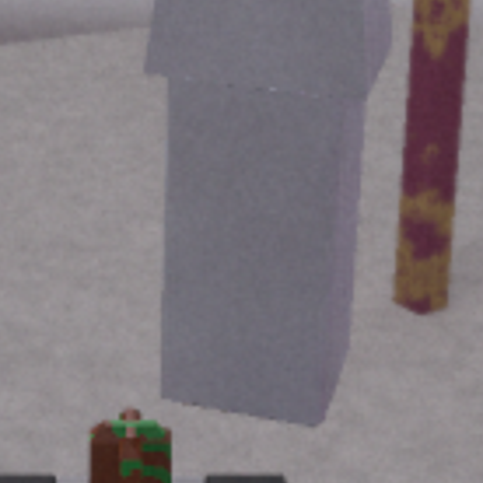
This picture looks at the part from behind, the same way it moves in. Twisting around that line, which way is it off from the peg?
Clockwise.

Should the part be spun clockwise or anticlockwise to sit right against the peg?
anticlockwise

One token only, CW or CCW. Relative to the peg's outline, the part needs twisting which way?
CCW

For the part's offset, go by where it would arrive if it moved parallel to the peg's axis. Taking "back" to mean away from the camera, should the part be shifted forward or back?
forward

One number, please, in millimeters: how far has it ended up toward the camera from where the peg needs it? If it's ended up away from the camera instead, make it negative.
-5.8 mm

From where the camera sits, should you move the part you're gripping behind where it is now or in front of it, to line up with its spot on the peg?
In front

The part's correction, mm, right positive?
-8.1 mm

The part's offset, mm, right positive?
8.1 mm

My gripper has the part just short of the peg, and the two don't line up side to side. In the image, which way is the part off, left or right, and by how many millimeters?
Right, 8.1 mm
